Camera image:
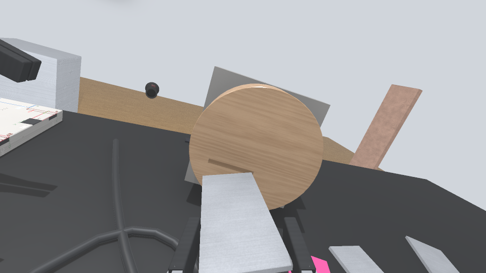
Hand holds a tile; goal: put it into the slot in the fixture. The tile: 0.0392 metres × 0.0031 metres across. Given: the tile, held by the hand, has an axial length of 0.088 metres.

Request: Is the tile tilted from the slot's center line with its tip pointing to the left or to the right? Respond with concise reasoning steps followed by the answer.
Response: Tip at x=227, y=175
50 mm back along its center line: x=235, y=215
If it were straight, that would be at x=220, y=217
The difference has a component of 14.4 px to the right
At about 1.74 px/mm, that's 14.4 / 1.74 = 8.3 mm
Its tail end leans asin(8.3 / 50) = 10° that way, so its tip points to the left
Answer: left
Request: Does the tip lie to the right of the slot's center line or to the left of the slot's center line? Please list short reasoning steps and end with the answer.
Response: Tip at x=227, y=175, slot at x=231, y=167
Gap along the axis ≈ 12.8 mm
Pushed straight in, it lands at x=228, y=168
Its miss has a component of 2.3 px to the left
Scale that way ≈ 1.16 px/mm
Offset = 2.3 / 1.16 = 2.0 mm
Answer: left
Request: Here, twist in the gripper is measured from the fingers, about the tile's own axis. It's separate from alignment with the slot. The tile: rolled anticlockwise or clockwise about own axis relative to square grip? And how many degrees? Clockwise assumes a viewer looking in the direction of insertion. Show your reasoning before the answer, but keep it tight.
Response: Across its tip, its midline runs from x=202, y=177 to x=251, y=173
Square in the fingers, that would run from x=202, y=177 to x=251, y=173
So it's rolled about 0°
Answer: 0°
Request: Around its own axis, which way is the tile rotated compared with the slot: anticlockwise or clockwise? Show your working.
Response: Across its tip, its midline runs from x=202, y=177 to x=251, y=173
Matched to the slot, that would run from x=203, y=170 to x=250, y=180
So it's rolled about 18° anticlockwise
Answer: anticlockwise
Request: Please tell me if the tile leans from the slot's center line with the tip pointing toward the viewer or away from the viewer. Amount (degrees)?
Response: 3° away
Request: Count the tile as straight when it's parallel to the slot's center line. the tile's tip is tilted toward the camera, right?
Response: no
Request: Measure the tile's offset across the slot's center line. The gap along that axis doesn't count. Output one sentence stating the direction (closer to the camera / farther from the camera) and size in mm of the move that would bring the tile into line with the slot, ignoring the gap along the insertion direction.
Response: Move it 1.5 mm closer to the camera.
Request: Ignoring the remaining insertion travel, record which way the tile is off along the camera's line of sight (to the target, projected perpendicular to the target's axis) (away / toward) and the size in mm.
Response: Away, 1.5 mm
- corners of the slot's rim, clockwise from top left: x=209, y=158, x=254, y=171, x=252, y=175, x=207, y=162
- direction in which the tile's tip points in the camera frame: [-0.16, -0.29, 0.94]
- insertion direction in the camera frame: [0.01, -0.31, 0.95]
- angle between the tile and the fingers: 10°
